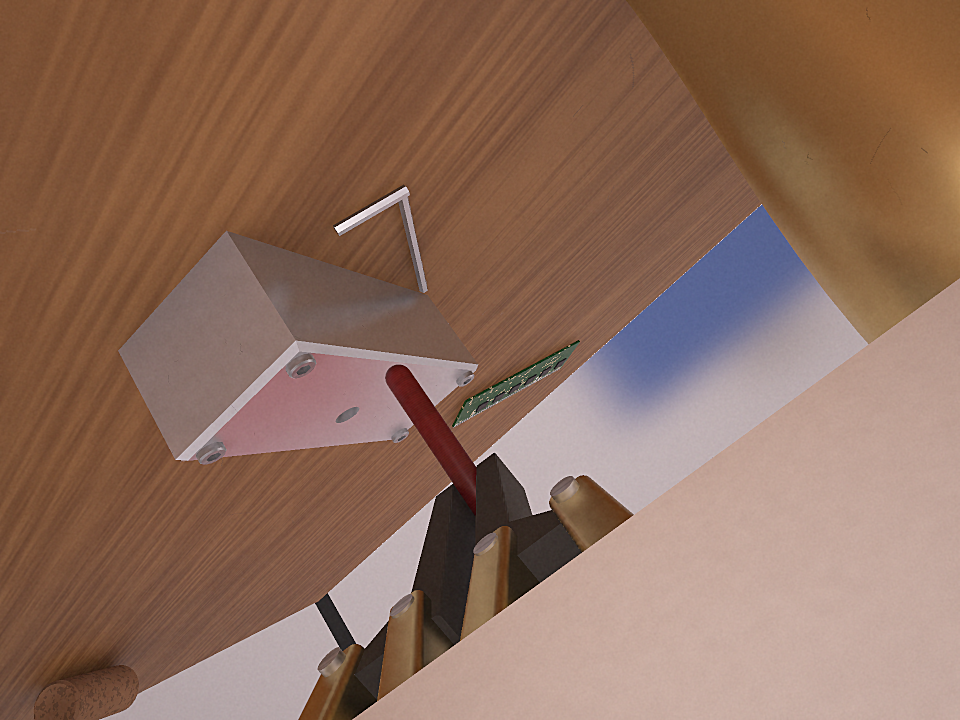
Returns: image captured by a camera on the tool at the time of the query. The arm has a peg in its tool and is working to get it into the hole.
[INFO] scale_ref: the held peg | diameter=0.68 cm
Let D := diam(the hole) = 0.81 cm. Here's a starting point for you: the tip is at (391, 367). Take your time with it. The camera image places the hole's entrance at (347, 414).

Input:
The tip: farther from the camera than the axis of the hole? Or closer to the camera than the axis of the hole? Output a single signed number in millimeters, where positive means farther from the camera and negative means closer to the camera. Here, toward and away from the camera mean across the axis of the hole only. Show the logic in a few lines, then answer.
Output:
Tip at (391, 367), hole at (347, 414)
Gap along the axis ≈ 7.7 mm
Pushed straight in, it lands at (376, 344)
Its miss has a component of 43.8 px closer to the camera
Scale that way ≈ 1.3 px/mm
Offset = 43.8 / 1.3 = 33.7 mm
=> -33.7

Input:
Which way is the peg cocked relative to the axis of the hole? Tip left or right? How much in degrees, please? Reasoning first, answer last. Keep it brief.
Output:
Tip at (391, 367)
30 mm back along its center line: (457, 463)
If it were straight, that would be at (457, 463)
The difference has a component of 0.0 px right
At about 4.17 px/mm, that's 0.0 / 4.17 = 0.0 mm
Its tail end leans asin(0.0 / 30) = 0° that way
=> 0°

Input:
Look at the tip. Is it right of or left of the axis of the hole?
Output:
right

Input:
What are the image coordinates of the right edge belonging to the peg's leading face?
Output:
(396, 364)

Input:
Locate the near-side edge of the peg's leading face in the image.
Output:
(390, 365)

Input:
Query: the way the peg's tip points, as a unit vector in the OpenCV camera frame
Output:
[-0.57, -0.77, 0.29]
